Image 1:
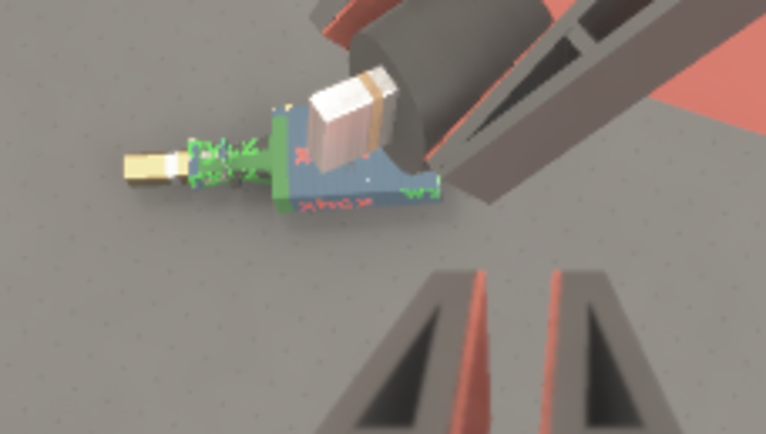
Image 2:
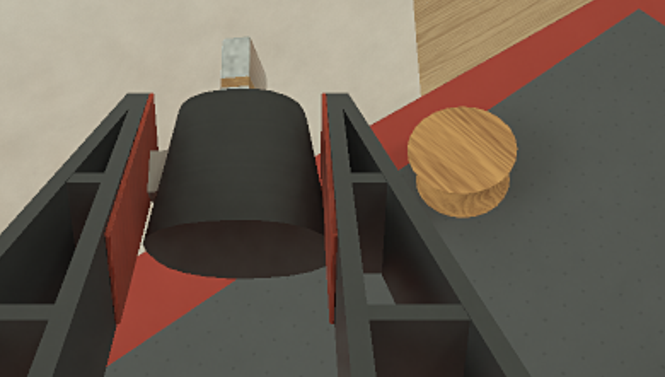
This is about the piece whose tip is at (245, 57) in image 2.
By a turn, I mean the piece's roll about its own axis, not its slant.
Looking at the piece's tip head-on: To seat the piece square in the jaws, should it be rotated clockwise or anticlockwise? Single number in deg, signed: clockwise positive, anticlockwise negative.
-9.9
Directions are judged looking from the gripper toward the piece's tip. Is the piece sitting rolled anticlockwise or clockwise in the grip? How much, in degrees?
anticlockwise, 9.9°
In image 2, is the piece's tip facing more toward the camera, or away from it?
away
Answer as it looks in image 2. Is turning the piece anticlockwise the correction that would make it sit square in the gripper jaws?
no
